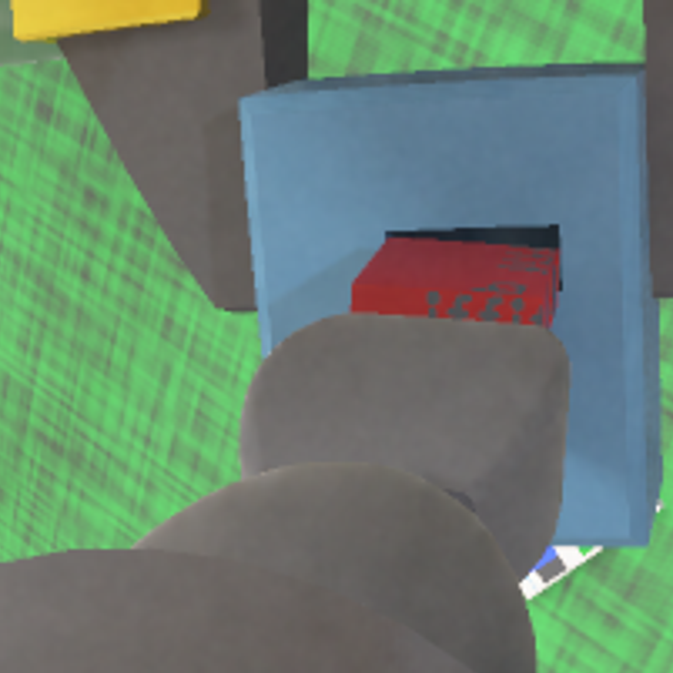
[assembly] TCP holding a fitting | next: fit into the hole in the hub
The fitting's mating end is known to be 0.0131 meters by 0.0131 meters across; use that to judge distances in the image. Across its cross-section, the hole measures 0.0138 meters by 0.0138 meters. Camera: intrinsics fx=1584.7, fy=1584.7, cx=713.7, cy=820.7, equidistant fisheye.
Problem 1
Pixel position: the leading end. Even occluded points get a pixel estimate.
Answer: (471, 322)

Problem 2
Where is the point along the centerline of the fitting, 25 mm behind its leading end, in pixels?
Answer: (411, 441)

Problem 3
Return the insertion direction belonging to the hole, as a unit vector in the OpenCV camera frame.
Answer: [0.04, -0.51, 0.86]

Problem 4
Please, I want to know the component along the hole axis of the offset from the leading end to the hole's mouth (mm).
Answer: 3

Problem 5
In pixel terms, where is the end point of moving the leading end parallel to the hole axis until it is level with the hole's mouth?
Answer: (478, 313)

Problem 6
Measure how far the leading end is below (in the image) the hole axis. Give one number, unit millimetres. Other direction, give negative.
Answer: 0

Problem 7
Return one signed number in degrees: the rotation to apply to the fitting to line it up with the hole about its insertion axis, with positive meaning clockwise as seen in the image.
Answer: -7

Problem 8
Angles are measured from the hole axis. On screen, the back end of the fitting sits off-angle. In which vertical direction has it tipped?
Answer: Down

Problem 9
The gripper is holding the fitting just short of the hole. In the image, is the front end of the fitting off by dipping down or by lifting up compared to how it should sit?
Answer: up
